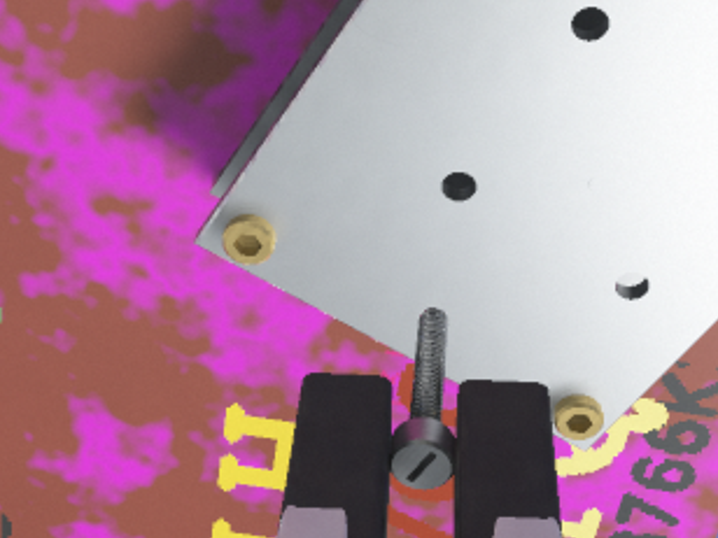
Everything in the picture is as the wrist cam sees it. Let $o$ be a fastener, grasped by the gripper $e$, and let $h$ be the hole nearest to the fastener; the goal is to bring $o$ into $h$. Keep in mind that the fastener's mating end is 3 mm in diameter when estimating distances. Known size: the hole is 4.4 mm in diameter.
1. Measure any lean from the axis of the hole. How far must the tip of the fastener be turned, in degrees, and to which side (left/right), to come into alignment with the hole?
1.9 degrees, left
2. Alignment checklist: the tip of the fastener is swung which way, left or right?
right
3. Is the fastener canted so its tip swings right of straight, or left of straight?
Right
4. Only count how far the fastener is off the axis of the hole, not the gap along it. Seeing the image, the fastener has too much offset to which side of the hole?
The left
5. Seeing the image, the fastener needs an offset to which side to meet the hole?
The right
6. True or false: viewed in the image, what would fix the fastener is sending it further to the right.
True
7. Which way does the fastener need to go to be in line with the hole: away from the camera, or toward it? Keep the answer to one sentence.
It needs to go away from the camera.
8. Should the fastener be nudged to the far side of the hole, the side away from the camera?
Yes
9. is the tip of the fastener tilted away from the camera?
yes
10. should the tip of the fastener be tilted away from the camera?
no
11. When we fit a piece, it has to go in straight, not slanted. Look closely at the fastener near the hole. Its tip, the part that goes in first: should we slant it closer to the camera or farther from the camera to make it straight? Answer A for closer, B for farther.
A
